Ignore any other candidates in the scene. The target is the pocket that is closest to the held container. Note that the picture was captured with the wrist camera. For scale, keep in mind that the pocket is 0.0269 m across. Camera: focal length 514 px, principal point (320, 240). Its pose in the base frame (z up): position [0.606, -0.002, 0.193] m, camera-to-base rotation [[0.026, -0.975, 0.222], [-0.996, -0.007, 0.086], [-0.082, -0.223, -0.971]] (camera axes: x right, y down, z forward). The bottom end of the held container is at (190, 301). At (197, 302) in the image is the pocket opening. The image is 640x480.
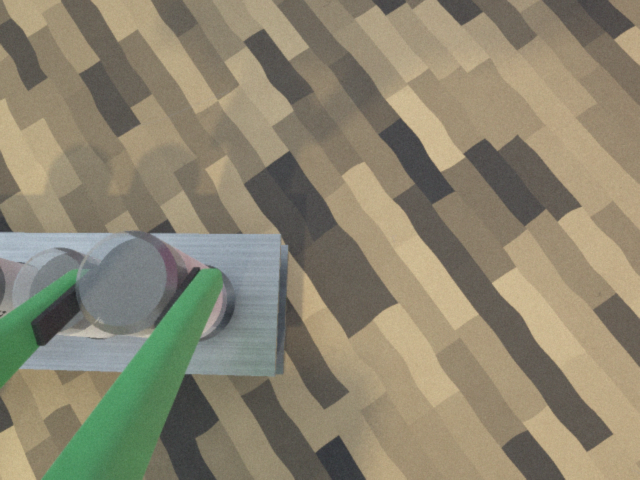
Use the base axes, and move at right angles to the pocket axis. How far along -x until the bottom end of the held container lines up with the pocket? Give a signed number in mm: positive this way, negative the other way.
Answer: -1

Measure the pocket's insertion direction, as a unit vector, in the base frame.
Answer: [0.00, 0.00, -1.00]

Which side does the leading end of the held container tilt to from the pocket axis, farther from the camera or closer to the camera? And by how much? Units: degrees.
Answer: 0°

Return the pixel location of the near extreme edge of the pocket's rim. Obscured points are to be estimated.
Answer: (233, 314)

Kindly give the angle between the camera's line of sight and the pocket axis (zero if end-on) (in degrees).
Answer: 19°

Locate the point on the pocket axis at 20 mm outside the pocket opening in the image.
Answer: (176, 295)

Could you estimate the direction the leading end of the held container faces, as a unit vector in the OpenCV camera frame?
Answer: [0.08, 0.22, 0.97]

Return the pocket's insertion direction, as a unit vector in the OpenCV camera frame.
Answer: [0.08, 0.22, 0.97]

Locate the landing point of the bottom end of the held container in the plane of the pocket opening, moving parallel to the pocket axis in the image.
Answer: (197, 303)

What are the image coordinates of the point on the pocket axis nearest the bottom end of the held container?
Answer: (190, 300)
